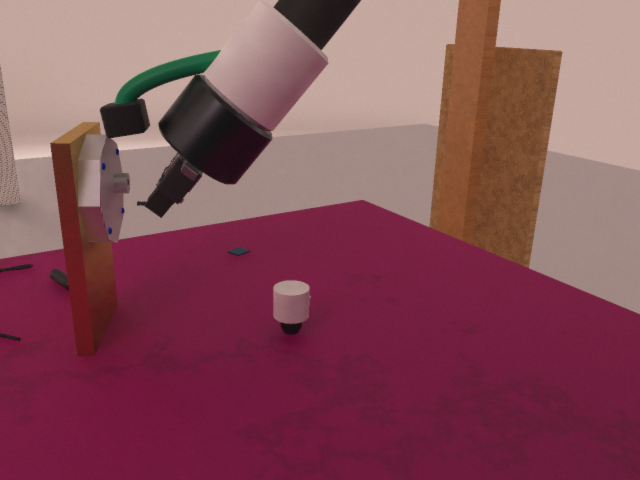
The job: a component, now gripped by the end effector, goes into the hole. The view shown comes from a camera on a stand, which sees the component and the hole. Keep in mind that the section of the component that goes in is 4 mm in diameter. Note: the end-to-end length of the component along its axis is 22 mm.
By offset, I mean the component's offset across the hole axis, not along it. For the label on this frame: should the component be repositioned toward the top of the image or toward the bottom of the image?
Top
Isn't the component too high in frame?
No
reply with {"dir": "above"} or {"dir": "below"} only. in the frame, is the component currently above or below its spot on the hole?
{"dir": "below"}
